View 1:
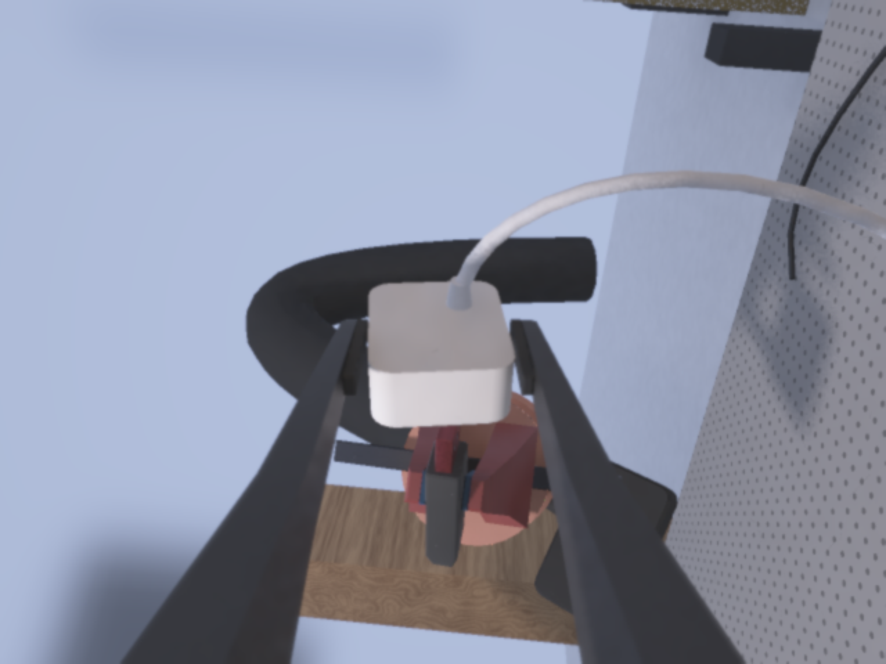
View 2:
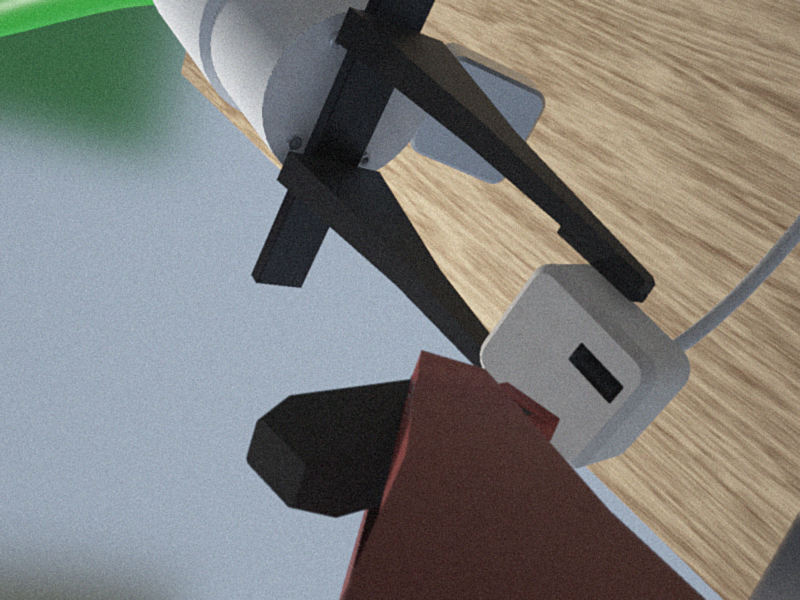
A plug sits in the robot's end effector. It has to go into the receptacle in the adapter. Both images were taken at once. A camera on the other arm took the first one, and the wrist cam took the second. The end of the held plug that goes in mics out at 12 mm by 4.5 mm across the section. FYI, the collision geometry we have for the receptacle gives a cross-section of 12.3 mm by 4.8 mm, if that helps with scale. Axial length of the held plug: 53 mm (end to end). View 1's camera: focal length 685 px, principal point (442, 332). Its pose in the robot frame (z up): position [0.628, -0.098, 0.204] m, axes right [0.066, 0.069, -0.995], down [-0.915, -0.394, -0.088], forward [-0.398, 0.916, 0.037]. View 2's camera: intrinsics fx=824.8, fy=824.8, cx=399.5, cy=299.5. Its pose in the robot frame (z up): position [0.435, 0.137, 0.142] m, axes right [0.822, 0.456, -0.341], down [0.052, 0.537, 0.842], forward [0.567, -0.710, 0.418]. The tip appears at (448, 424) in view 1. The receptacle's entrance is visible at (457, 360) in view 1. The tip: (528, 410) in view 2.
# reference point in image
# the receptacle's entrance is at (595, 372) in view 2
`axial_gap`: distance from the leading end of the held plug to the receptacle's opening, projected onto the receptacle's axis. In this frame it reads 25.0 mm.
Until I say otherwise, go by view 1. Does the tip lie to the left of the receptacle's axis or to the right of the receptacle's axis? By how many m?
left, 0.002 m

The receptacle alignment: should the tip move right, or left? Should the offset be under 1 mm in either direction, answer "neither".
right

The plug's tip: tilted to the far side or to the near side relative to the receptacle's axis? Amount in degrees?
0.0 deg

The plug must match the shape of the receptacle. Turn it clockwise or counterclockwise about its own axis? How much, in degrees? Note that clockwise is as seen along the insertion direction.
clockwise, 15.3 deg

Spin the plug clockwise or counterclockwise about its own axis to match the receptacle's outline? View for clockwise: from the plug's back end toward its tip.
clockwise

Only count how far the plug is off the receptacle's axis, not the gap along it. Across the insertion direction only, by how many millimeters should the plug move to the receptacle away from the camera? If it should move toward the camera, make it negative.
-4 mm
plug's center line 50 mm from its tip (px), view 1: (445, 545)
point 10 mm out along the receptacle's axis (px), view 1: (456, 392)
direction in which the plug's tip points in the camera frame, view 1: [0.01, -0.82, -0.57]
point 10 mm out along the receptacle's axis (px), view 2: (566, 377)
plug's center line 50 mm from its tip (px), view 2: (292, 458)
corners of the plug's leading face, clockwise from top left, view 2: (507, 381), (561, 418), (551, 441), (498, 403)
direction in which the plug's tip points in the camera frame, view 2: [0.70, -0.02, 0.71]
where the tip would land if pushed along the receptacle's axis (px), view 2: (606, 394)
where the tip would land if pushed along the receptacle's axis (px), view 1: (450, 349)

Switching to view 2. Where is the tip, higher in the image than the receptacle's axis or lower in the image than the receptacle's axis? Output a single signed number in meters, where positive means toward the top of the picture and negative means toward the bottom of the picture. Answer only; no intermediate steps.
-0.004

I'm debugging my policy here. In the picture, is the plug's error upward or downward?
Downward

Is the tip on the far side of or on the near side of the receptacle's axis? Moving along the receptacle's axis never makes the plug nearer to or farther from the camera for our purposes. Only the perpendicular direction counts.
near side

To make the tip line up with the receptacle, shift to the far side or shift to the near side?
far side
